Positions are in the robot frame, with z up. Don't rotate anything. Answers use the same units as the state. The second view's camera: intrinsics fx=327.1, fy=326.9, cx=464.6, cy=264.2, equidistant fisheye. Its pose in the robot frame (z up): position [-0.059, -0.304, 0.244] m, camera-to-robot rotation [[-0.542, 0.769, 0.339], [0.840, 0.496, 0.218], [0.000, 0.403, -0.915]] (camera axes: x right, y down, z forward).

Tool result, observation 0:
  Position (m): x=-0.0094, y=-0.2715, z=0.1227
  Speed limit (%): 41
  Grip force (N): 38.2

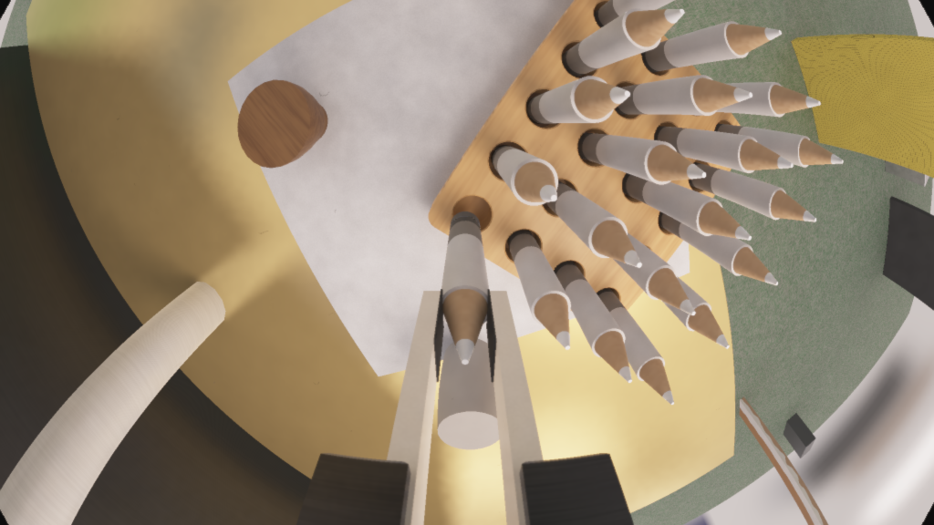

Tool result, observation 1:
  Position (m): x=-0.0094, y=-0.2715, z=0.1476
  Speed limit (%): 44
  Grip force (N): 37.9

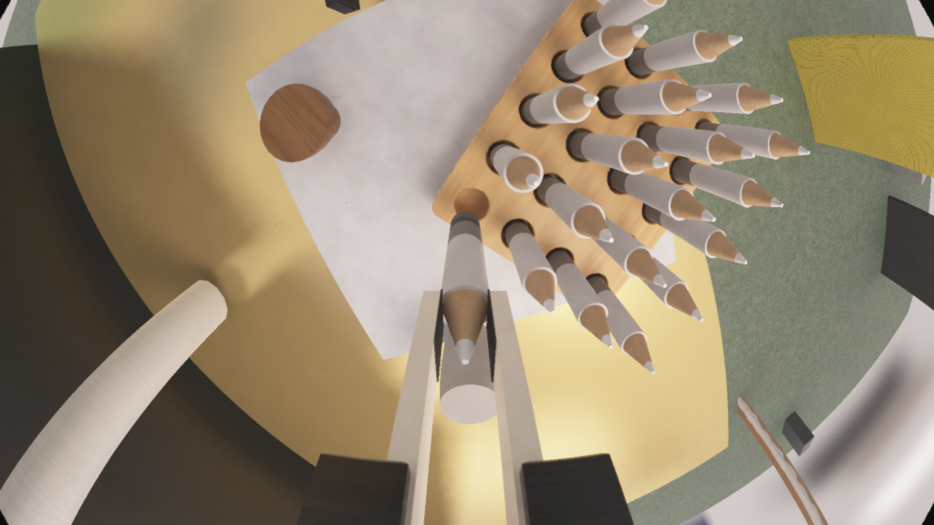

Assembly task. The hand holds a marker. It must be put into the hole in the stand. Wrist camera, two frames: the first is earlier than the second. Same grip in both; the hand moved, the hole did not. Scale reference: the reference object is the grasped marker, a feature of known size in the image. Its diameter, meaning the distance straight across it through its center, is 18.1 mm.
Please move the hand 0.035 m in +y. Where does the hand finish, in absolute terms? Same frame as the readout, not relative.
x=-0.0094, y=-0.2365, z=0.1476
